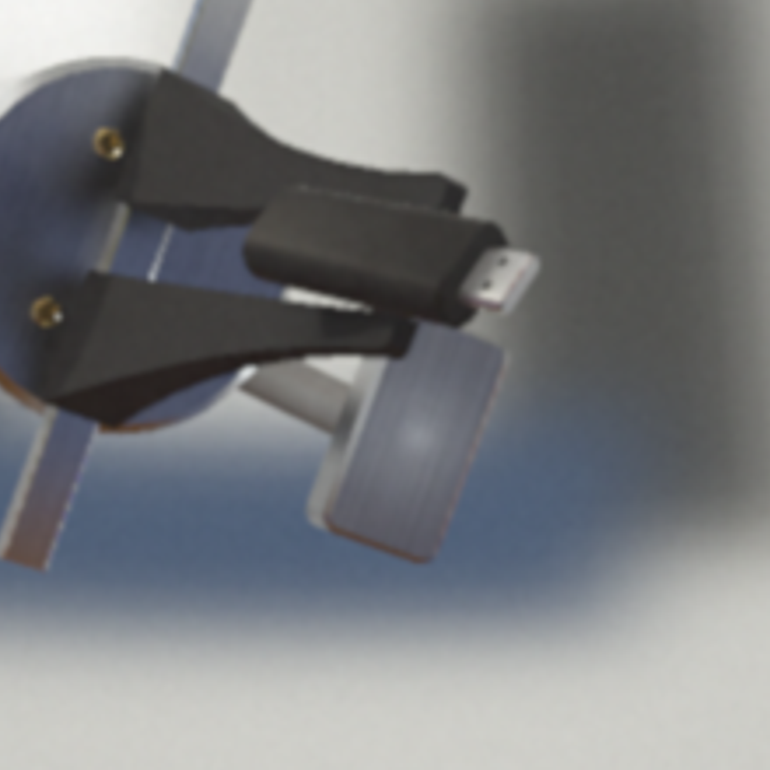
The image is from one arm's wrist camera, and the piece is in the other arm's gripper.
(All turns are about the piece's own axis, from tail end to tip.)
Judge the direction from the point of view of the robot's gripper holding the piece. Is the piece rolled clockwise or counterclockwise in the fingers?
counterclockwise
